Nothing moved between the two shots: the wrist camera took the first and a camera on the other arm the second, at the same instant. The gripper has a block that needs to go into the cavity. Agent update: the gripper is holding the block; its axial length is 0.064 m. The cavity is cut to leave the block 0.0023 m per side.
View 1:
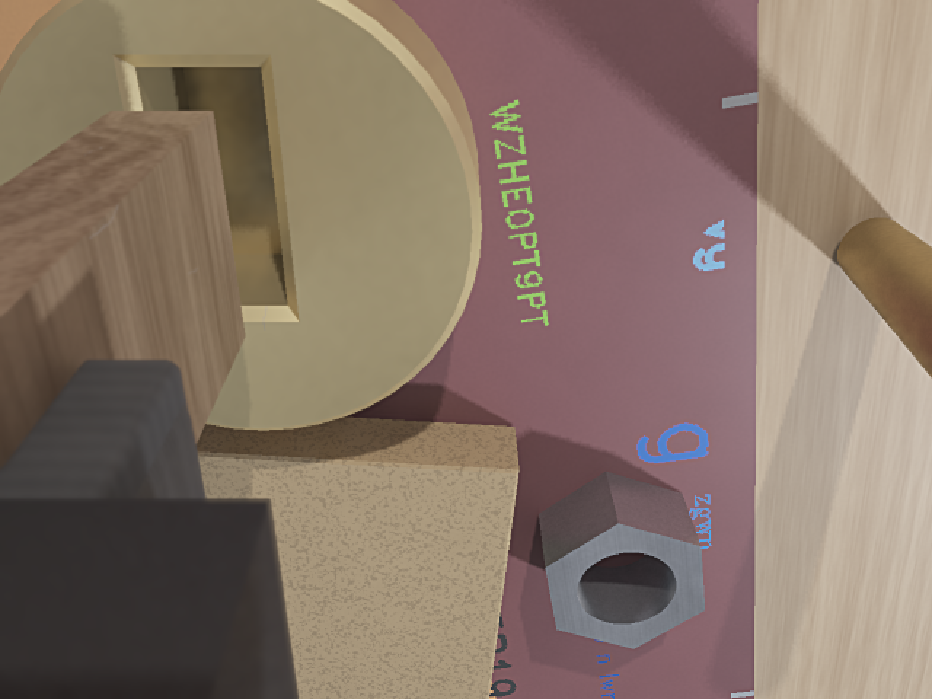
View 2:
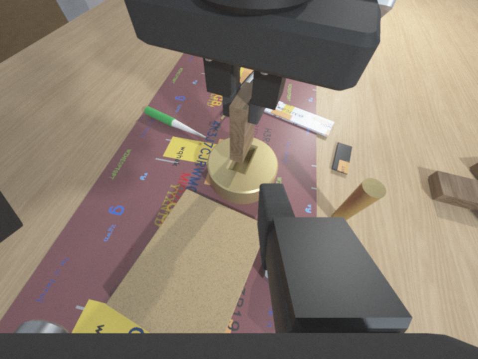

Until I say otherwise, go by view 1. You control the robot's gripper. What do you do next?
It's lined up and straight, so guide it straight in.

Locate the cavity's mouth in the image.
[213, 199]

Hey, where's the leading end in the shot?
[183, 231]

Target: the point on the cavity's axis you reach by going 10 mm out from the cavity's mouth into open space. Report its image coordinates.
[195, 223]

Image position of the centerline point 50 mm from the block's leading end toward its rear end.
[14, 450]

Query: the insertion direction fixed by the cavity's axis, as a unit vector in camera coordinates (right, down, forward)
[0.00, -0.49, 0.87]

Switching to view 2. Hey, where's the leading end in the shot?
[241, 149]

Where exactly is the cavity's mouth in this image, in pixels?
[242, 157]

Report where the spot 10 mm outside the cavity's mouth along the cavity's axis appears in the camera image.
[243, 151]

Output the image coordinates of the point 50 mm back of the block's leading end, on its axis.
[244, 109]

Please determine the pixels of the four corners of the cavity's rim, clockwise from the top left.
[241, 142], [255, 147], [244, 173], [228, 167]

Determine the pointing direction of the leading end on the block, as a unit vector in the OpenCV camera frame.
[-0.03, 0.53, 0.85]

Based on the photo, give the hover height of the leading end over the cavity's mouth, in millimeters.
12 mm

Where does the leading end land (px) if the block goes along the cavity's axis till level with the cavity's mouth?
[241, 157]

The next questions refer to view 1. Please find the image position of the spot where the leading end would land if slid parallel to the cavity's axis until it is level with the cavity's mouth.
[205, 201]

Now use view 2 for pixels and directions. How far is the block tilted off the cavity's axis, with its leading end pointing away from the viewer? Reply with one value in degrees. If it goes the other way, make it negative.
0
